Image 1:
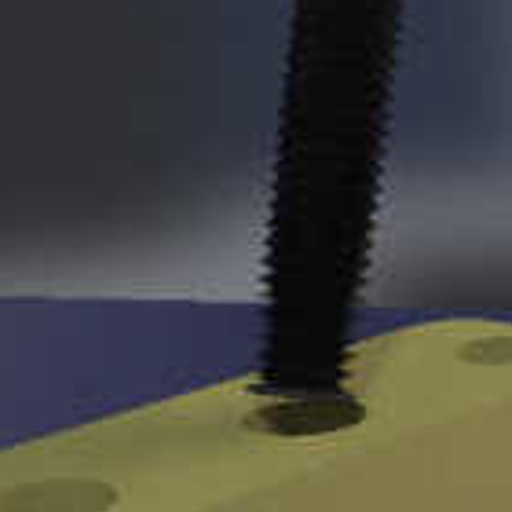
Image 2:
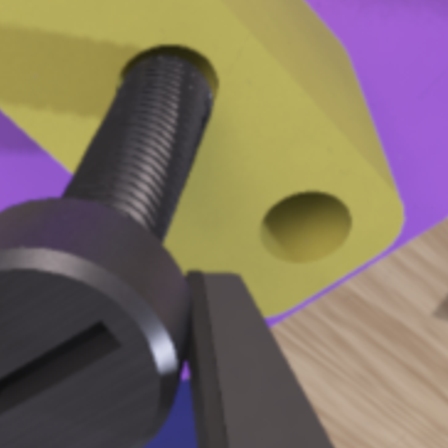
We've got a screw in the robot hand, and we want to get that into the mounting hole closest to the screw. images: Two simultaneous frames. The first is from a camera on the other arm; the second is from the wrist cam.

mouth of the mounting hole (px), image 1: [304, 416]
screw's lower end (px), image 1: [300, 398]
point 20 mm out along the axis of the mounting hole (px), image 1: [292, 273]
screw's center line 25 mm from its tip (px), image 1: [322, 217]
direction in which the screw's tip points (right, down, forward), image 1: [-0.12, 0.99, 0.02]
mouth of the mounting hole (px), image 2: [167, 87]
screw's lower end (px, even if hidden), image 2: [167, 97]
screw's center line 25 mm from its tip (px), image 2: [139, 159]
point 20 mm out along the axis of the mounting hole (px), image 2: [178, 158]
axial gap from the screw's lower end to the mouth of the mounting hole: 2.5 mm
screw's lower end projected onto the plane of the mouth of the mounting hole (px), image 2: [166, 89]
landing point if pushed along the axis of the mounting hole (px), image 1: [302, 416]
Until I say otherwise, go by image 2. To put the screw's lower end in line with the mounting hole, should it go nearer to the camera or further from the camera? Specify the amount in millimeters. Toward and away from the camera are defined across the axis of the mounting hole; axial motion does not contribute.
0.3 mm nearer
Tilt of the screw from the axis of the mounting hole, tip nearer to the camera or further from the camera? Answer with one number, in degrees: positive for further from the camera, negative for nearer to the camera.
14
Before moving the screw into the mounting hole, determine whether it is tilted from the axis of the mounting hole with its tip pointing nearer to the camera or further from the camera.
further
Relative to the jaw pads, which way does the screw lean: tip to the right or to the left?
right
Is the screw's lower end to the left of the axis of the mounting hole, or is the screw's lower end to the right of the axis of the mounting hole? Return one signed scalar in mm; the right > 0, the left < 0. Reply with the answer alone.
-0.2
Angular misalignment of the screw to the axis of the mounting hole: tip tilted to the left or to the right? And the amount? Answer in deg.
13° right
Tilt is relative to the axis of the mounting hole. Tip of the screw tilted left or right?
Right
